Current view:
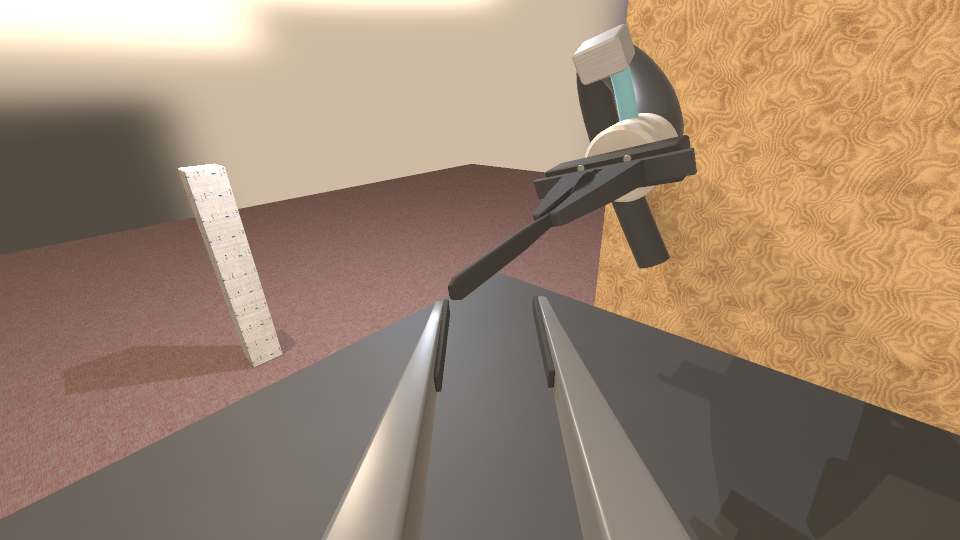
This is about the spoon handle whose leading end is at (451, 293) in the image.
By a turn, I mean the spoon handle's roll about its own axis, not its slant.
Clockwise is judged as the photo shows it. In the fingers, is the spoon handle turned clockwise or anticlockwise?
Clockwise
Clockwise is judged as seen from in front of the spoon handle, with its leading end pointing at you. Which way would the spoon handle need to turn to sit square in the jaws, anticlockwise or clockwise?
Anticlockwise
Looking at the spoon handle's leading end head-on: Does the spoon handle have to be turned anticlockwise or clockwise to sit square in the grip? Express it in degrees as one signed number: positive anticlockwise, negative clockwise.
15.6
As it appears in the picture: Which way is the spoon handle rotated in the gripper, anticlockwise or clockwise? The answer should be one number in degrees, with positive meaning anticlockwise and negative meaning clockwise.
-15.6
